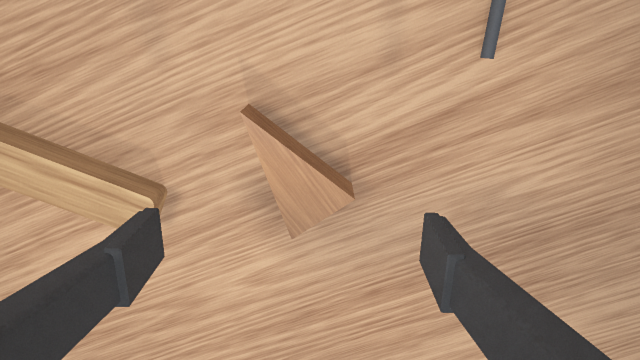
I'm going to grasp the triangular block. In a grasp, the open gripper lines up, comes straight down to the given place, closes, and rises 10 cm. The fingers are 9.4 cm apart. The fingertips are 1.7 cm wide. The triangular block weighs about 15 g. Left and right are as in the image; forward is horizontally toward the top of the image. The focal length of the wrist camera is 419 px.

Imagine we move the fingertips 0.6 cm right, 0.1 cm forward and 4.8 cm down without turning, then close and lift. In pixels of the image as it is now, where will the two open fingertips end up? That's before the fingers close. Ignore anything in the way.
(211, 184) and (410, 187)

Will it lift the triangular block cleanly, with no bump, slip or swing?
Yes
